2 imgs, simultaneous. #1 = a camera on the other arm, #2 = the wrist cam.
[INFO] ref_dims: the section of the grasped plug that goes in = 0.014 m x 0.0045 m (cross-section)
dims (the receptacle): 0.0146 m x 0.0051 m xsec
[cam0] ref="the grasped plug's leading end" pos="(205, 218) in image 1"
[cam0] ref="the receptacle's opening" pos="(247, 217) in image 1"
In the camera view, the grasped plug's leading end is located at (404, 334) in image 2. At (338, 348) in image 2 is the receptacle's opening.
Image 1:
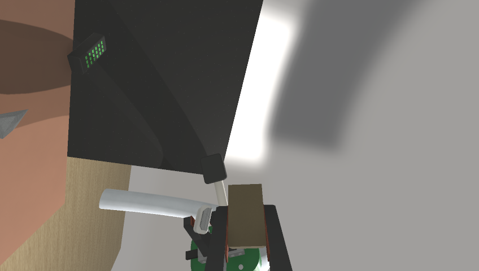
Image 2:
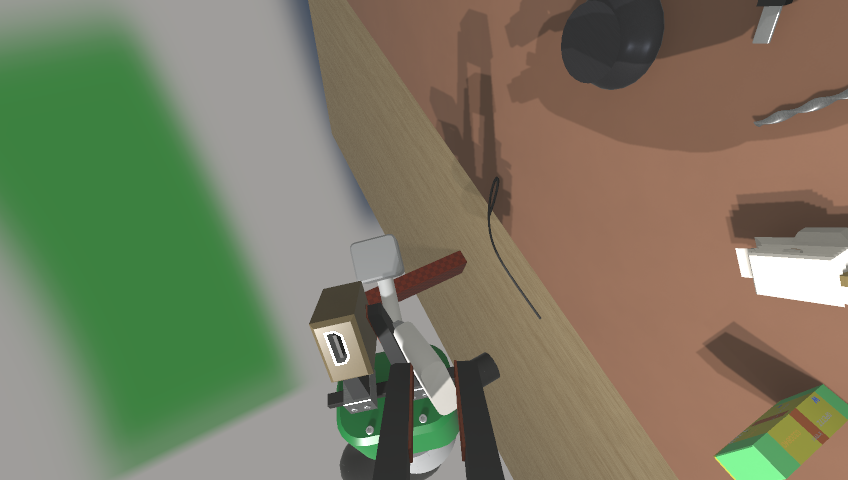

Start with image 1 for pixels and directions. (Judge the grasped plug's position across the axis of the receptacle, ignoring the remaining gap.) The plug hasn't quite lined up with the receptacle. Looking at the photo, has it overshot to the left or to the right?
It has overshot to the left.
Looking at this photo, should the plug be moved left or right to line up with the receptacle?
It should be moved right.
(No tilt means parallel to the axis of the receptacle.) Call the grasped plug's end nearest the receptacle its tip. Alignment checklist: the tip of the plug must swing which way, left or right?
left
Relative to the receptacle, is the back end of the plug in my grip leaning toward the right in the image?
No
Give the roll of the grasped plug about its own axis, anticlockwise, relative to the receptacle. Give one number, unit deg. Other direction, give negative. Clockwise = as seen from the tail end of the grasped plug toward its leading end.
+10
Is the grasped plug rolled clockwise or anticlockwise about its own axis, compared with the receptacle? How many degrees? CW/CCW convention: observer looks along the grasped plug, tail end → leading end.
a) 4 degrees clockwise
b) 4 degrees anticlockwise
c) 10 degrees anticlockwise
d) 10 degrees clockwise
c
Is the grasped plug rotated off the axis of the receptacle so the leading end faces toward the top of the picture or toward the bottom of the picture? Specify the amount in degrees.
7 degrees down
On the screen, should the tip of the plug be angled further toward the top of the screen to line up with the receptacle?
Yes
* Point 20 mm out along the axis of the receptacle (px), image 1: (247, 222)
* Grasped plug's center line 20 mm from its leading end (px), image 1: (202, 219)
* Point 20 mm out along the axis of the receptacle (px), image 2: (329, 383)
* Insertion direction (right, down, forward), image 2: [-0.07, -0.35, 0.93]
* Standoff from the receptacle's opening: 1.1 mm
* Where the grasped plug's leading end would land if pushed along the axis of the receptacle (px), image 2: (404, 332)
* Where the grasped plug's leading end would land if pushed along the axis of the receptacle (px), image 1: (205, 218)
